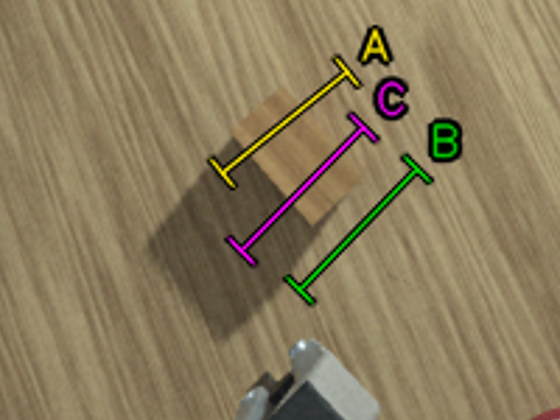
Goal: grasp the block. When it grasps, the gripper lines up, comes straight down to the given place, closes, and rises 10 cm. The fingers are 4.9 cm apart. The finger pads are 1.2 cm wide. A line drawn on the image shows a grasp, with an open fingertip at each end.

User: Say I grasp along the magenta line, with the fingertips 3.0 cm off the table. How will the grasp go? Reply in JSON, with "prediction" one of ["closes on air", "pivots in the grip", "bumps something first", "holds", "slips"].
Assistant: {"prediction": "closes on air"}
